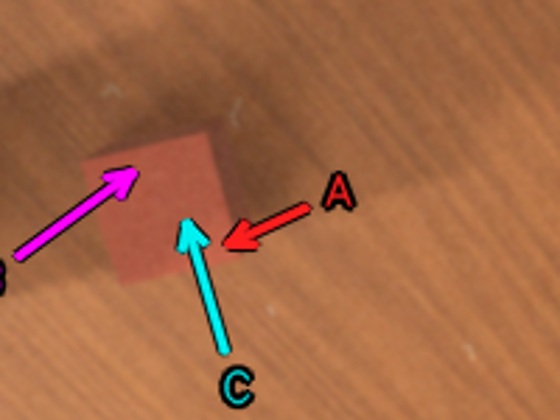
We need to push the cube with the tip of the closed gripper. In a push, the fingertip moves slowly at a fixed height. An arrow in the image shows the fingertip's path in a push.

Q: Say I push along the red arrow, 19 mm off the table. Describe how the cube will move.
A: It slides, and turns clockwise by about 20° (seen from above).
